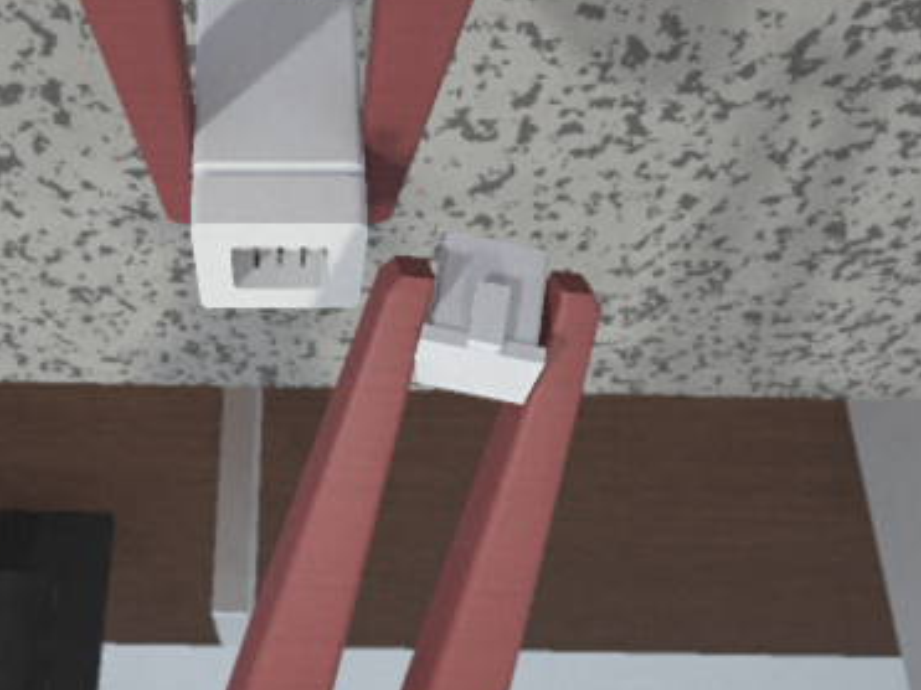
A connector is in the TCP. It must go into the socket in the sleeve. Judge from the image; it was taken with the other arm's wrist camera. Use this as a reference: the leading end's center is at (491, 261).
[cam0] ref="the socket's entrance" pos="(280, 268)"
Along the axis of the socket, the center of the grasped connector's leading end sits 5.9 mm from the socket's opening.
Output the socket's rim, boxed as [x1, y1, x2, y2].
[229, 246, 329, 288]
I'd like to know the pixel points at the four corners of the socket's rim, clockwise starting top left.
(229, 247), (329, 246), (326, 288), (233, 288)
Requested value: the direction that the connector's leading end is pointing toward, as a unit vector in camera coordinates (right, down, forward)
[0.20, -0.91, 0.37]
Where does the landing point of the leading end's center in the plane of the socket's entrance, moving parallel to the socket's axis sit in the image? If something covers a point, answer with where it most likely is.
(486, 220)
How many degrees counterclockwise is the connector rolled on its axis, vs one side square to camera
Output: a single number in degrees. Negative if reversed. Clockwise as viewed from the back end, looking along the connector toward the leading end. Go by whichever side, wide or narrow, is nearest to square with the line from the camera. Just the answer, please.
-7
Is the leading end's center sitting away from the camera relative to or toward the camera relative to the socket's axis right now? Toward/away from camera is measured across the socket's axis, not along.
Toward
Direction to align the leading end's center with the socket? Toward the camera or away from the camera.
Away
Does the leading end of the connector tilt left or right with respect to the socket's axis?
Right
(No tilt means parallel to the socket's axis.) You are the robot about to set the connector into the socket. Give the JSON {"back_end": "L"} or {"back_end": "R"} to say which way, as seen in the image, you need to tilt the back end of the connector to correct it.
{"back_end": "R"}
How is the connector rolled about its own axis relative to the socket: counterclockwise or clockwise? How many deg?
2° clockwise
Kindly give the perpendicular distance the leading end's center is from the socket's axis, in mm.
26.5
